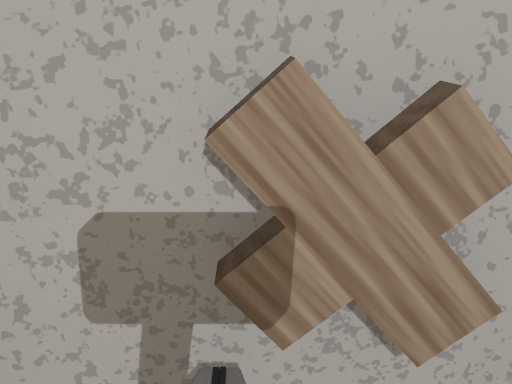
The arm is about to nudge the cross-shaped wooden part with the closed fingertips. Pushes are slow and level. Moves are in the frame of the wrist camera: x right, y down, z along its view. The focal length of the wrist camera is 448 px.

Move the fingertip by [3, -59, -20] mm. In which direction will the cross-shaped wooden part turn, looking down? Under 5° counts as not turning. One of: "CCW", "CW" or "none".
CW
